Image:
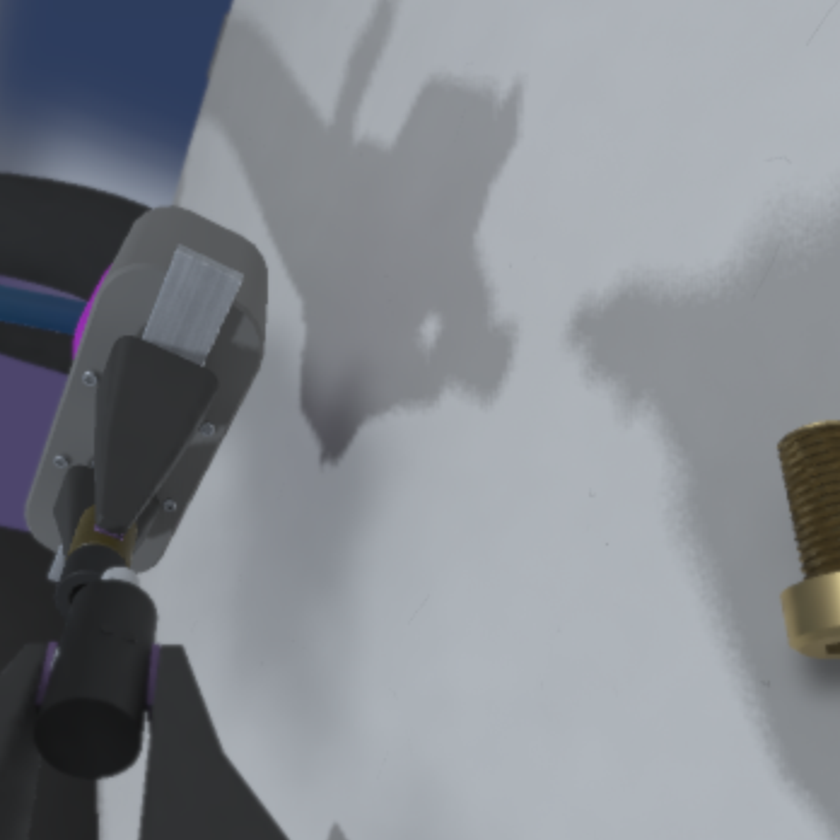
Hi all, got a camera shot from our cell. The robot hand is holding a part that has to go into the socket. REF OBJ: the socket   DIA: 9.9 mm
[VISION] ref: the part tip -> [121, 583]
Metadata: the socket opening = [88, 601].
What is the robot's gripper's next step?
Shift the part 6.4 mm left and 19.0 mm to the far side. Then push it straight in.
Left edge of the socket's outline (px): [69, 596]
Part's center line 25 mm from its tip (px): [107, 650]
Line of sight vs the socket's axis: 34°
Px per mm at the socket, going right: 4.0
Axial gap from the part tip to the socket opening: 18.6 mm
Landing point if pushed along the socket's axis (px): [129, 543]
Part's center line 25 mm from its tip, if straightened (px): [107, 650]
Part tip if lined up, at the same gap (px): [77, 644]
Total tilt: 0°
